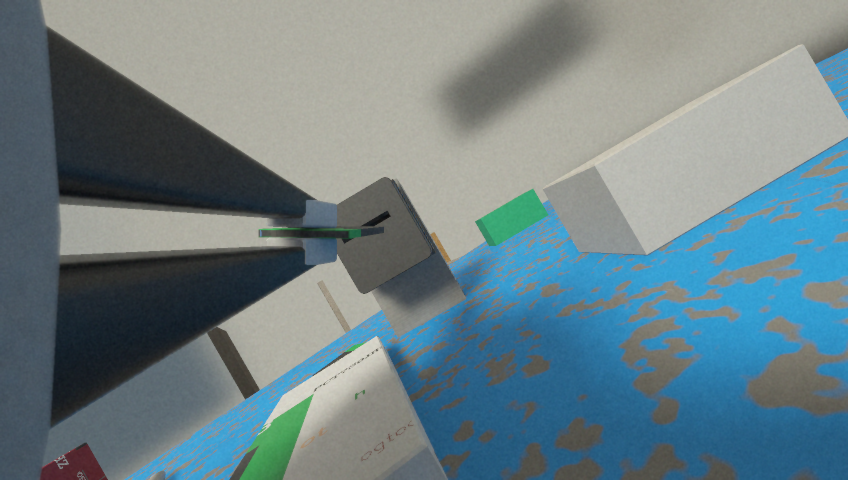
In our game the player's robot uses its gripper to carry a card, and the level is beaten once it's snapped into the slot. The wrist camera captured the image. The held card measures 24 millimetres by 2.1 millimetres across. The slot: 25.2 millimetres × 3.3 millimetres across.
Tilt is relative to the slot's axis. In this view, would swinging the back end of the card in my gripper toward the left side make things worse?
Yes
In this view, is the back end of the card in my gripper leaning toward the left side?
Yes
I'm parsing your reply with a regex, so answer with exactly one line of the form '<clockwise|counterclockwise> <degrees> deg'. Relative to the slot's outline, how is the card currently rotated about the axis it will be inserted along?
clockwise 31 deg
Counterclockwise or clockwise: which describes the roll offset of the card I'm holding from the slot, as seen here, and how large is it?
Clockwise, 31°.
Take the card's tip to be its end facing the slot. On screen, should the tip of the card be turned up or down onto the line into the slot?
down
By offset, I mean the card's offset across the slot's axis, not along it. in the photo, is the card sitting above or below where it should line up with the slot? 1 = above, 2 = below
2
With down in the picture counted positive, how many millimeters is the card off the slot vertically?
2 mm
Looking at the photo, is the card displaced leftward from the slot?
No
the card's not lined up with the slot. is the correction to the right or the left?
to the left
